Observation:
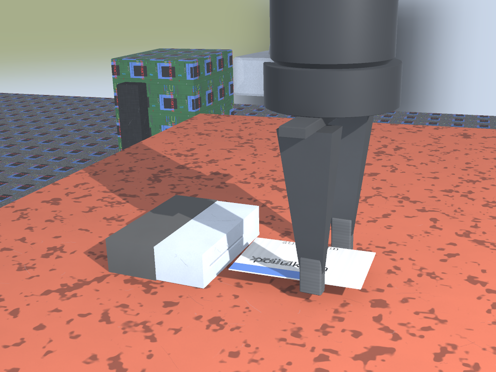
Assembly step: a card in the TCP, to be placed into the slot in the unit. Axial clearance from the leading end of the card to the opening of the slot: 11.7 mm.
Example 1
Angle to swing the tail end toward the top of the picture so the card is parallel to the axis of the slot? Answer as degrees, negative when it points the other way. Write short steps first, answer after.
Leading end at [243, 252]
50 mm back along its center line: [314, 262]
If it were straight, that would be at [313, 263]
The difference has a component of 1.4 px toward the top of the picture
At about 1.53 px/mm, that's 1.4 / 1.53 = 0.9 mm
Its tail end leans asin(0.9 / 50) = 1° that way, so its leading end points toward the bottom of the picture
=> -1
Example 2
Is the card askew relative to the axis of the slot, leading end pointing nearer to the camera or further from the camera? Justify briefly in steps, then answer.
If it were straight, the card would be seen about 68° from end-on
It's seen about 71° from end-on
Its tail end leans 71 - 68 = 3° further from the camera, so its leading end points nearer to the camera
=> nearer
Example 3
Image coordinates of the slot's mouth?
[227, 250]
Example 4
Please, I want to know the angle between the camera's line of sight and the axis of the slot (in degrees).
67°
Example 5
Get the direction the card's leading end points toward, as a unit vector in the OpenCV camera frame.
[-0.94, -0.09, 0.33]
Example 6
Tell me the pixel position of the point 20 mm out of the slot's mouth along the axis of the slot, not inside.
[254, 254]
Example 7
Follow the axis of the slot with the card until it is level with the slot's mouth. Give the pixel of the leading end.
[227, 250]
